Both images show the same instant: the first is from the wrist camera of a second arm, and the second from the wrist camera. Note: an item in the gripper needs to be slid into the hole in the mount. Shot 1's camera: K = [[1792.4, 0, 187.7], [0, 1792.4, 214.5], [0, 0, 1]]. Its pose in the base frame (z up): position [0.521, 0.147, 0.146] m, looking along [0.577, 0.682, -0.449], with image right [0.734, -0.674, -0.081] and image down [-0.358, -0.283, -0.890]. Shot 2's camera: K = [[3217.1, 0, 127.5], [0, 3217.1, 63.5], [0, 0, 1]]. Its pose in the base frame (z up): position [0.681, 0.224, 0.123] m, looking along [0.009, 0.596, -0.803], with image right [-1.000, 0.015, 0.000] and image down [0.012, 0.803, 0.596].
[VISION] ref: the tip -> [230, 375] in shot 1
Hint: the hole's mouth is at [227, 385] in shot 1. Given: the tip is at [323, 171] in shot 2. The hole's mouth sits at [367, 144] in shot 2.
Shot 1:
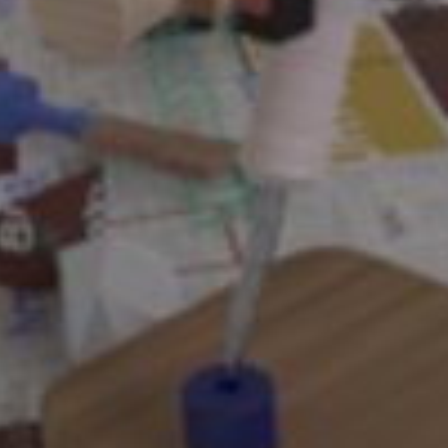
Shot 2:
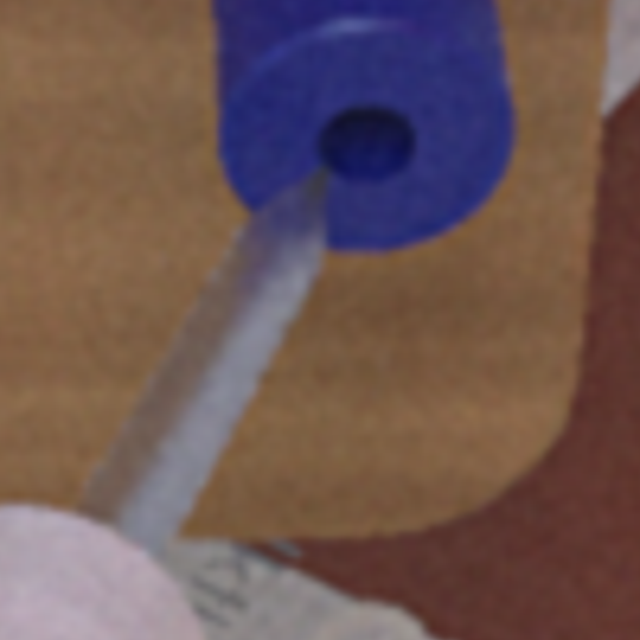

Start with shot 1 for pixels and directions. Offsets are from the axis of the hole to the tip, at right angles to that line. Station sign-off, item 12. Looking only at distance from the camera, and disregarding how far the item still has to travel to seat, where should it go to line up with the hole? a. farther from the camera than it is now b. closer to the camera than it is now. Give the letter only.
b
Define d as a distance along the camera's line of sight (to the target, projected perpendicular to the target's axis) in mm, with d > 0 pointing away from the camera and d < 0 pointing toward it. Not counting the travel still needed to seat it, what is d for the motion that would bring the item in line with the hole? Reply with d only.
-2.4
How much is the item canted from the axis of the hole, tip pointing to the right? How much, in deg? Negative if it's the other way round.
-17.2
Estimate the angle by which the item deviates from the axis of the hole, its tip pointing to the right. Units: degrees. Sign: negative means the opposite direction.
-17.2
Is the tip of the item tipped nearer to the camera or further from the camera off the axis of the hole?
Nearer
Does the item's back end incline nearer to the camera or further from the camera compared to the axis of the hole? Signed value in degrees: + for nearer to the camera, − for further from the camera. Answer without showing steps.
-13.0
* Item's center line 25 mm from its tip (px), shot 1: [267, 218]
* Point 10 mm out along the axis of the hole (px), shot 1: [222, 328]
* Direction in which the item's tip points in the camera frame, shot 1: [-0.21, 0.95, 0.23]
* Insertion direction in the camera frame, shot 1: [0.08, 0.89, 0.45]
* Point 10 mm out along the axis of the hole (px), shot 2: [380, 280]
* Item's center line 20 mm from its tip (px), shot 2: [176, 429]
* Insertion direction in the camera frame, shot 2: [0.00, -0.60, 0.80]
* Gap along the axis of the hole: 0.3 mm
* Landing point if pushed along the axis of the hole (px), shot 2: [323, 167]
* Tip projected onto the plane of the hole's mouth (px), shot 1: [230, 377]
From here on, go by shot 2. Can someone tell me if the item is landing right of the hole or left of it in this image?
It's landing left of it.
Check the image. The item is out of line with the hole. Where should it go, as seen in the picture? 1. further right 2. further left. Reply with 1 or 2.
1
